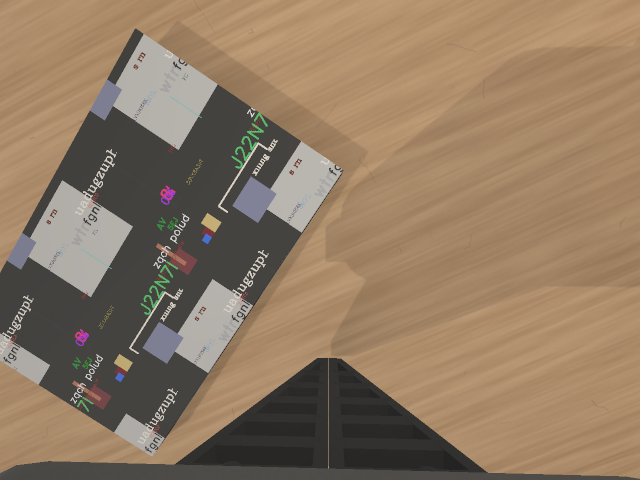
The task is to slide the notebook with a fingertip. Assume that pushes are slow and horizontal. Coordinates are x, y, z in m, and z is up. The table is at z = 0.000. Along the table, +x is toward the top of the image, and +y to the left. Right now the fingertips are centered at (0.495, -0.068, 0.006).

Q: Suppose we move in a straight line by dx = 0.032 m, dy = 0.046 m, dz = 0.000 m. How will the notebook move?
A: It slides along with almost no turn.

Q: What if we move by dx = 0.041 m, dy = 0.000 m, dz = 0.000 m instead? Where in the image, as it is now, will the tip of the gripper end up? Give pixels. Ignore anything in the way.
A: (330, 264)
